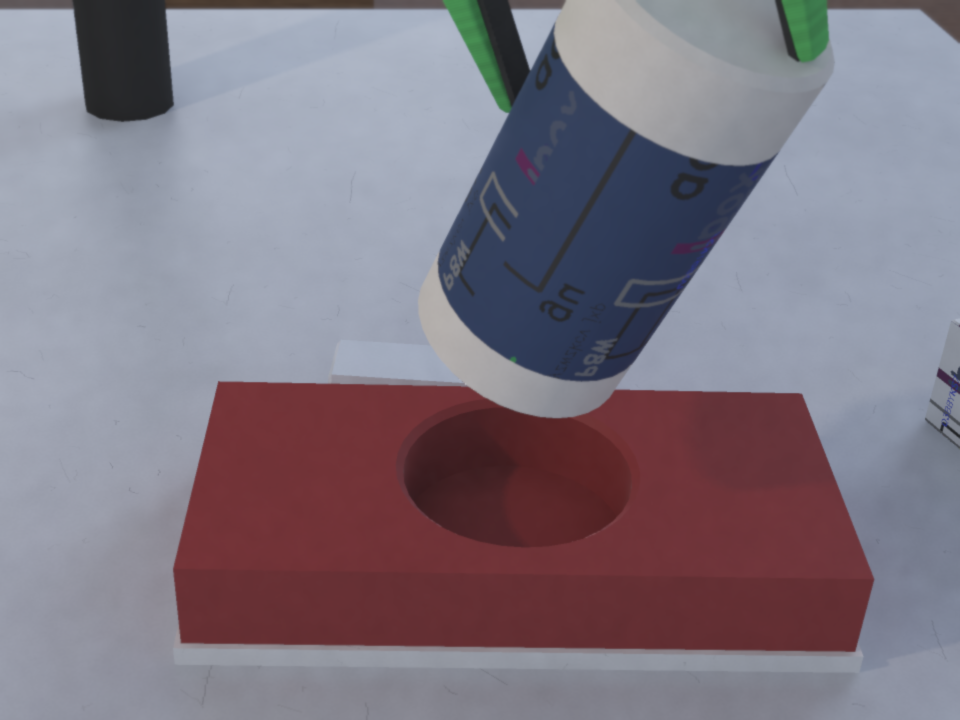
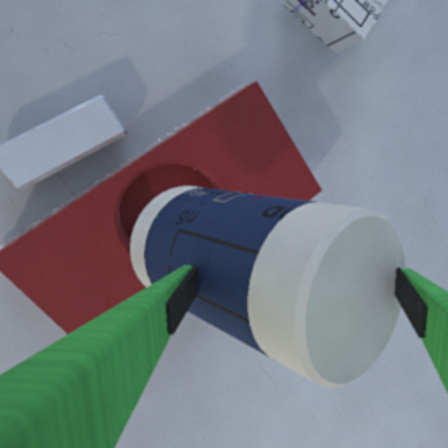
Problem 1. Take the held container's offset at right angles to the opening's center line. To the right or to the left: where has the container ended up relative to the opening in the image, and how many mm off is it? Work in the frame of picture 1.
To the left, 2 mm
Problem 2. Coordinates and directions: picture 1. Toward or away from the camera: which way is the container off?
Toward the camera
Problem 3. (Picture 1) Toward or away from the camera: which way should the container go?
Away from the camera
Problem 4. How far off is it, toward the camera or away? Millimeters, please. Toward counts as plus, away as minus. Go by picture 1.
+4 mm
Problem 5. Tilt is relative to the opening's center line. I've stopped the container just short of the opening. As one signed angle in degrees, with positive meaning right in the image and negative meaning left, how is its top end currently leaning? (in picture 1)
20°
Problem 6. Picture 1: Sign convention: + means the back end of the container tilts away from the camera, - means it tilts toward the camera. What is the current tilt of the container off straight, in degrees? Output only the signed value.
-11
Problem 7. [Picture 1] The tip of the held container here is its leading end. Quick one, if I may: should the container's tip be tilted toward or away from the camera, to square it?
Toward
